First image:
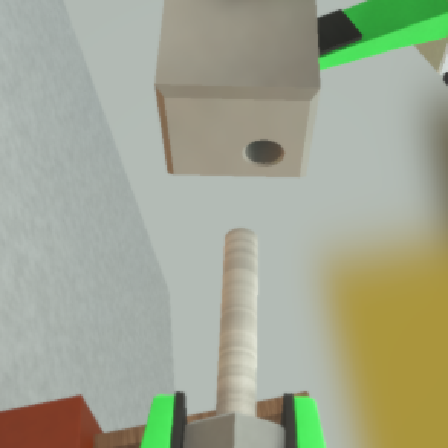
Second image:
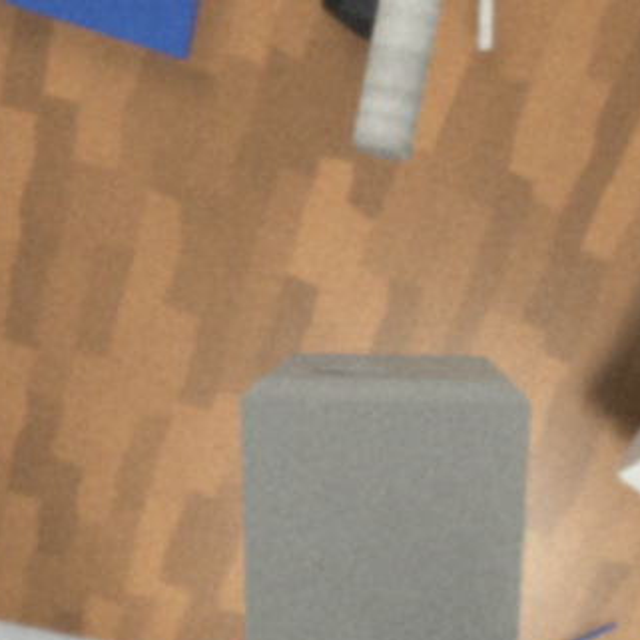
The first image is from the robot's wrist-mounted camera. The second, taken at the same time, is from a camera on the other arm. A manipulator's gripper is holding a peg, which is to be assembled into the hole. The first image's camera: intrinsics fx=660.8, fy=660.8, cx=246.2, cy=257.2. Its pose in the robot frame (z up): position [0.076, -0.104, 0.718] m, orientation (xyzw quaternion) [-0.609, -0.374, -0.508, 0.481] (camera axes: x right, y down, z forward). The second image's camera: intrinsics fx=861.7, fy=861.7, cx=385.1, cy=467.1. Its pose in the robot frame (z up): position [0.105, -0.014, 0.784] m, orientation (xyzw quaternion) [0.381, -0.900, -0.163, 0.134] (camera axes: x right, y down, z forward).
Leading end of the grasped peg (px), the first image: [241, 237]
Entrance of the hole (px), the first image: [263, 153]
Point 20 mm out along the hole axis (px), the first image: [263, 272]
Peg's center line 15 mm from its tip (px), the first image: [238, 330]
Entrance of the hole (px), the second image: [349, 369]
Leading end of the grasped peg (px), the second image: [380, 154]
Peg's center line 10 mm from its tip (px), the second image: [408, 12]
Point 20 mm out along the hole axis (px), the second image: [352, 86]
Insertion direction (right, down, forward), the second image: [-0.02, 0.98, 0.22]
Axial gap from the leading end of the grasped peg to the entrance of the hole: 16 mm
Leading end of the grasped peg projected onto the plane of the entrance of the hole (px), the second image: [377, 366]
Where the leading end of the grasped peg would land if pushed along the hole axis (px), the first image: [243, 144]
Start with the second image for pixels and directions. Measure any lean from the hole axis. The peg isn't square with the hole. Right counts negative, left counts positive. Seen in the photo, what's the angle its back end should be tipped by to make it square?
11°
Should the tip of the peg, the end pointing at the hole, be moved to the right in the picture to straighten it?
Yes
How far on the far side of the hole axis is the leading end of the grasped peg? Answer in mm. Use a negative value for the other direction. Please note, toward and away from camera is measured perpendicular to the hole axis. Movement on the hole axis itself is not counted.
3
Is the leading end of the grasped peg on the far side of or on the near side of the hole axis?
Far side
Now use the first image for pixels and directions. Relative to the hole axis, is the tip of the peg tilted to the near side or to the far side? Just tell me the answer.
Far side
